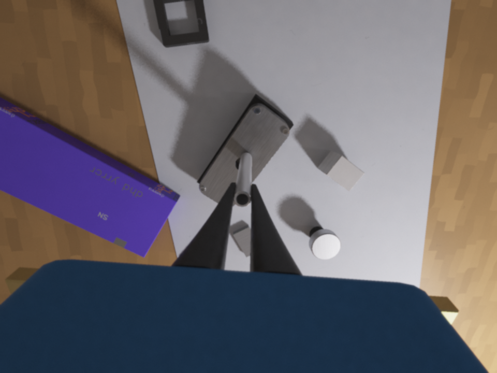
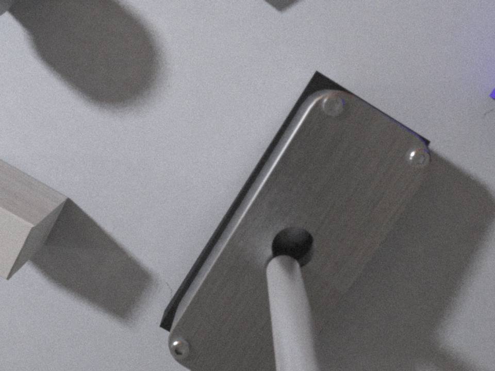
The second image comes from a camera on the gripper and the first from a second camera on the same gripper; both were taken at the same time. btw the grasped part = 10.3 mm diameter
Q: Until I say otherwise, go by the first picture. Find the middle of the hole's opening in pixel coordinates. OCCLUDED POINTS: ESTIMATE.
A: (242, 164)
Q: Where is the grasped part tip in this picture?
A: (246, 158)
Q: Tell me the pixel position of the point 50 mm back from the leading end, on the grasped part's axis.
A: (244, 176)
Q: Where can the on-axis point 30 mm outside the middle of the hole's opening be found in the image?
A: (241, 176)
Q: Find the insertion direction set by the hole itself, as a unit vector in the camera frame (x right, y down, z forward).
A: [0.02, -0.41, 0.91]
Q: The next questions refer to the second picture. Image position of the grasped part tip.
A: (283, 271)
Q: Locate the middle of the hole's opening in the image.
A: (293, 247)
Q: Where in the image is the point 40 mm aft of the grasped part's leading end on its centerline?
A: (295, 340)
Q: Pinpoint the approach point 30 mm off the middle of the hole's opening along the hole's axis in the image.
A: (303, 286)
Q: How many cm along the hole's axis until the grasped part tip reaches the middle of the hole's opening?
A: 0.2 cm
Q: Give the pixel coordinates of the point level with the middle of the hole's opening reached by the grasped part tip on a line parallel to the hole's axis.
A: (283, 268)
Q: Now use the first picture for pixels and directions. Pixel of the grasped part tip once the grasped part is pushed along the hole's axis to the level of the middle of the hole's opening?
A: (246, 157)
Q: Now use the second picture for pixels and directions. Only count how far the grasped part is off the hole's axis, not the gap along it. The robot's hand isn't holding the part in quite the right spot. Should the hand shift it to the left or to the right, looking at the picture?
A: It should shift it to the right.
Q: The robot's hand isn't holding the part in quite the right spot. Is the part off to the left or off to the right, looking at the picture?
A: It's off to the left.
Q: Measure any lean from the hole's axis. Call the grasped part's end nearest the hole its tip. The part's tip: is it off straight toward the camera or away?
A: Toward, by 3°.
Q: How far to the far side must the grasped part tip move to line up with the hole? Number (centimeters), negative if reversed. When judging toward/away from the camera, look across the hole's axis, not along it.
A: -0.6
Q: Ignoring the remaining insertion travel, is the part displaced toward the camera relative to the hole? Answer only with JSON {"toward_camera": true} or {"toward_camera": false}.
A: {"toward_camera": false}
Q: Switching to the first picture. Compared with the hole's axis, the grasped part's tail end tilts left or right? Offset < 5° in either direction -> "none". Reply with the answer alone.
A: none
